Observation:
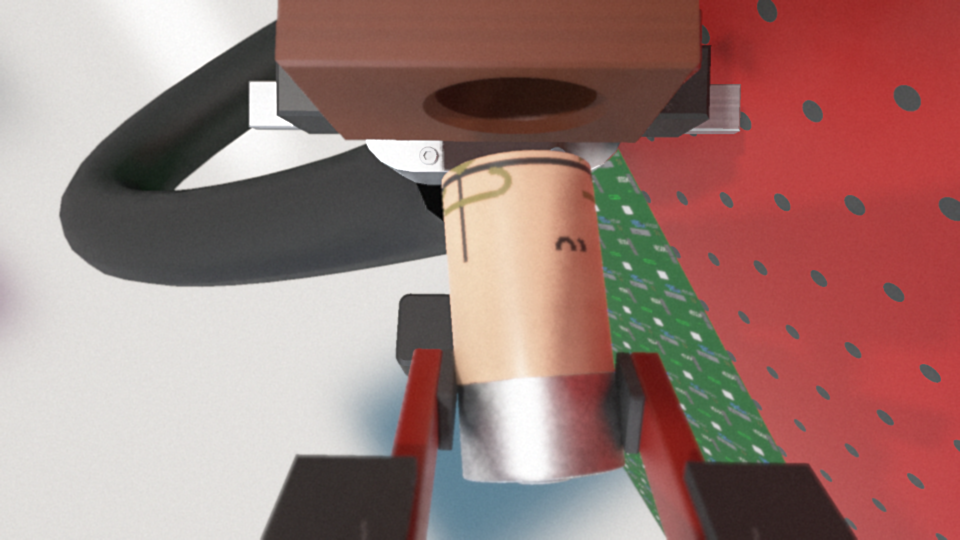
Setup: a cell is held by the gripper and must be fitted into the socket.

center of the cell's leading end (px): (515,175)
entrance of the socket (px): (515,109)
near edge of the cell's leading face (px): (515,149)
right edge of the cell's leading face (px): (590,168)
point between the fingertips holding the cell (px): (534,376)
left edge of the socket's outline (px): (435,109)
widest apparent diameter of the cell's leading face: 149 px
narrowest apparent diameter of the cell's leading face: 47 px
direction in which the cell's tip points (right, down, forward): [-0.08, -0.98, 0.19]

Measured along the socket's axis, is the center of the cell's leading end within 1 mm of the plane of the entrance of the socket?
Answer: no
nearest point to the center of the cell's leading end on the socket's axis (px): (514,165)
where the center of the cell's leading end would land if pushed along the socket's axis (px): (516,122)

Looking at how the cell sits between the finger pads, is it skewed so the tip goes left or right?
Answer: left

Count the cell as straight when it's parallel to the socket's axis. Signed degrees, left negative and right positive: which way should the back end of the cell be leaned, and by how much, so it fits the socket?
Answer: -6°

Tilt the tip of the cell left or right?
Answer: Right

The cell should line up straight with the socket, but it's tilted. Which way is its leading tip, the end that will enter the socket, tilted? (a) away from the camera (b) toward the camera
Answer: a

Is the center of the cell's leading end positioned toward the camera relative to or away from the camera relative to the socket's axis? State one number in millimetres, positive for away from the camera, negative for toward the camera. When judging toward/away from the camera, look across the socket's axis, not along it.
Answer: 8

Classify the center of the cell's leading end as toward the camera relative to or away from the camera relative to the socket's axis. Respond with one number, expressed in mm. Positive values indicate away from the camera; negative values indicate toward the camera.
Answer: 8
